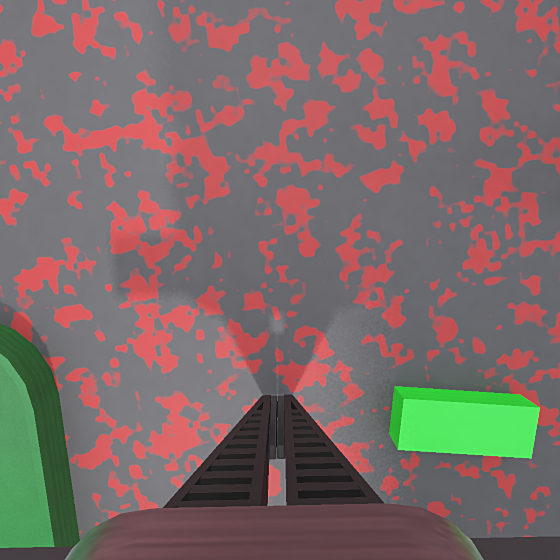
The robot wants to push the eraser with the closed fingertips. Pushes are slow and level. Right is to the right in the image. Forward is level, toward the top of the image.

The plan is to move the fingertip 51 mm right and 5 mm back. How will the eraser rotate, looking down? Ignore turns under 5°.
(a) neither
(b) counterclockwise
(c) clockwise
a

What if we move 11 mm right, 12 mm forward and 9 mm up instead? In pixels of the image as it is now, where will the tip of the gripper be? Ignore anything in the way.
(307, 380)

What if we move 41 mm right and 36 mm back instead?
(379, 485)
